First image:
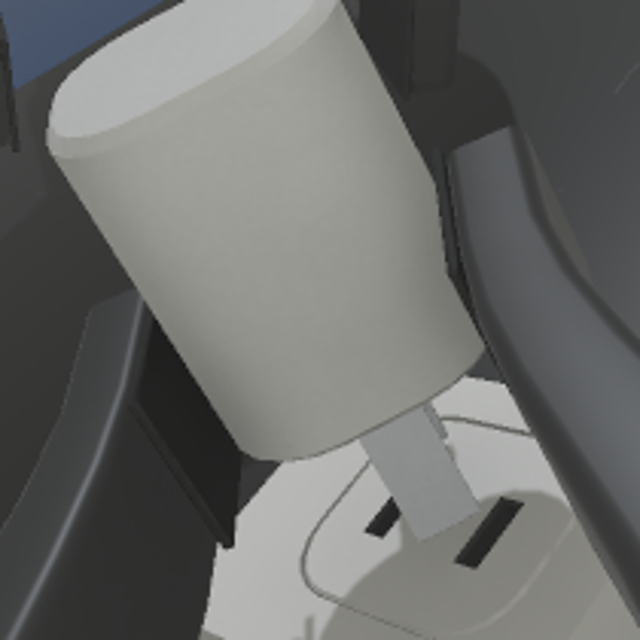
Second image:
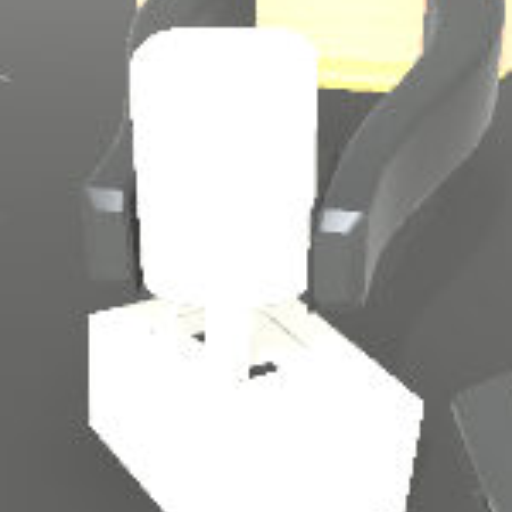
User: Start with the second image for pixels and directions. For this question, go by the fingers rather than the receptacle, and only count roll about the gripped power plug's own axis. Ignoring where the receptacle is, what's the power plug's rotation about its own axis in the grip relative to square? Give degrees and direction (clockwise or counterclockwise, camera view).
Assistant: 10° counterclockwise
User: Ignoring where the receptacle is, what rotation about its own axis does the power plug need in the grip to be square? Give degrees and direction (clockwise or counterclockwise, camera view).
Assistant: 10° clockwise
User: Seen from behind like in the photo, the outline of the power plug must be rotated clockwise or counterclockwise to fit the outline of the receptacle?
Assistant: counterclockwise
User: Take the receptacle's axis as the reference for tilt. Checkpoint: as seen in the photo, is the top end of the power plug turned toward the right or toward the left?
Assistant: left
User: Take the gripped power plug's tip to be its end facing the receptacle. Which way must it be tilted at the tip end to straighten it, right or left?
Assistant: left
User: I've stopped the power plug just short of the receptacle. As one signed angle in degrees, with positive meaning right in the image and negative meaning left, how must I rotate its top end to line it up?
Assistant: 4°
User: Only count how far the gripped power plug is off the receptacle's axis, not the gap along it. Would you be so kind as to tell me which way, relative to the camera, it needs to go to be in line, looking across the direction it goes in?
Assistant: Away from the camera
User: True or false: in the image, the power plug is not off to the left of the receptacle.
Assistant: False
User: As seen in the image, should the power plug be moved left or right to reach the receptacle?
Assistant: Right
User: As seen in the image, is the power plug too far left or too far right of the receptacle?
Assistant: Too far left
